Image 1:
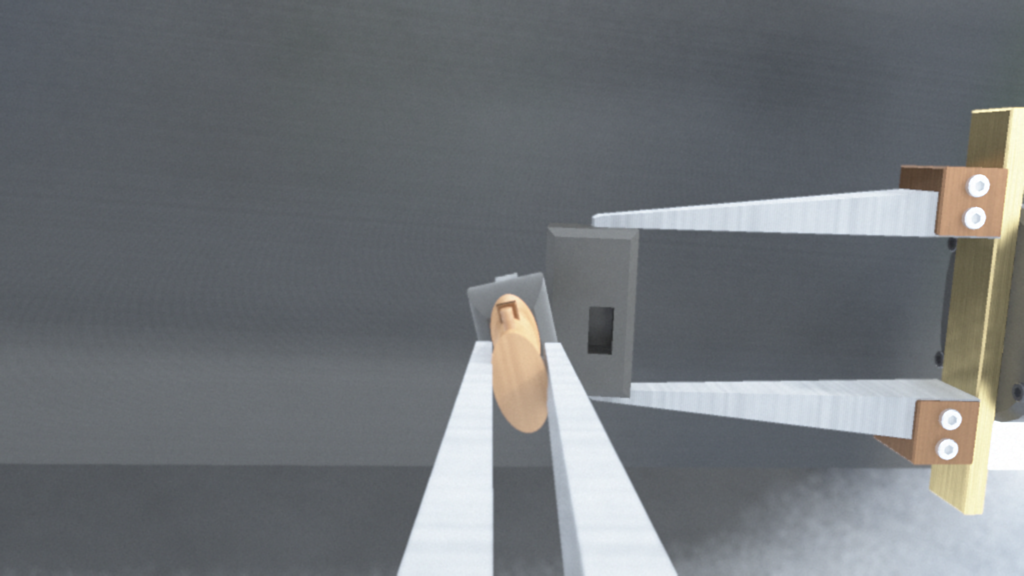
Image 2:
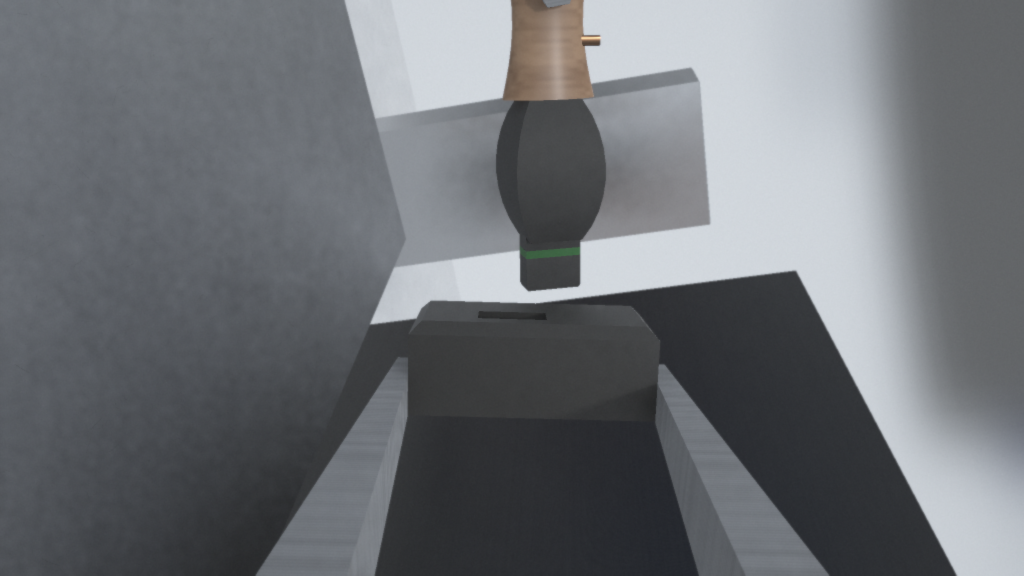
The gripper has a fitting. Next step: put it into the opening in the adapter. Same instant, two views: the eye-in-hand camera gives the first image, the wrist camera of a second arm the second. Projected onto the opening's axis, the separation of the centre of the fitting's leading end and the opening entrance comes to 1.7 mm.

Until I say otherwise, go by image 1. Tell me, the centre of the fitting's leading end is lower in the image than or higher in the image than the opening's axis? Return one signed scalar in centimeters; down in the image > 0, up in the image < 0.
-0.8
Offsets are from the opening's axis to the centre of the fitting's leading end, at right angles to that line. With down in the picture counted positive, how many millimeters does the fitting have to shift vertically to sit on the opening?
8 mm
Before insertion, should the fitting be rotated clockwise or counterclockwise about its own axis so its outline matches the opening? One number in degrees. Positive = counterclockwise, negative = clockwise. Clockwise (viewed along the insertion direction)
-14
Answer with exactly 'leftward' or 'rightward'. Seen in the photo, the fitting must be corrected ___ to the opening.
rightward
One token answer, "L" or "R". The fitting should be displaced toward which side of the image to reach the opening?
R
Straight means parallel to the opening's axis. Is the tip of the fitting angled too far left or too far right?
Too far left
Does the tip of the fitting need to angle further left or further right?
Further right
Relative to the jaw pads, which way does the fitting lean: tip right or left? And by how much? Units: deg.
0°
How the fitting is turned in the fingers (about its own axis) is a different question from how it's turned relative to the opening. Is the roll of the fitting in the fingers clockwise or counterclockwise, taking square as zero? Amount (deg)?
counterclockwise, 14°
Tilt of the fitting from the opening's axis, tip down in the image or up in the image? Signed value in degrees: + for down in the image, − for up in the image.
-3
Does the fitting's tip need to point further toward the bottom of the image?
Yes
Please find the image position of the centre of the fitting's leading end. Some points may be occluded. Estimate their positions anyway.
(510, 296)
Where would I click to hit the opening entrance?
(600, 330)
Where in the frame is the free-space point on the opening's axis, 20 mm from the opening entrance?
(602, 349)
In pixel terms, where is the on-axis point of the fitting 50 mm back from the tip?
(517, 356)
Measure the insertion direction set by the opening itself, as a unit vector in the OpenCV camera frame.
[0.09, -0.16, 0.98]
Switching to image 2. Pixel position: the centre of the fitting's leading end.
(550, 285)
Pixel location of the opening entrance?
(512, 315)
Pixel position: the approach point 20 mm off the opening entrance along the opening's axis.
(515, 201)
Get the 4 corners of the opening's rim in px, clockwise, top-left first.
(478, 311), (545, 313), (546, 320), (477, 318)
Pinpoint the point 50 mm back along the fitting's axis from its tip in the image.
(547, 25)
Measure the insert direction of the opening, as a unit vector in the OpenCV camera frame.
[-0.03, 0.98, 0.17]
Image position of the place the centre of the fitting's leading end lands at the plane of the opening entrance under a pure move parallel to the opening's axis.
(549, 294)
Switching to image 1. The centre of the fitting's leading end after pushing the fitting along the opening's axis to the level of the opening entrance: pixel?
(511, 295)
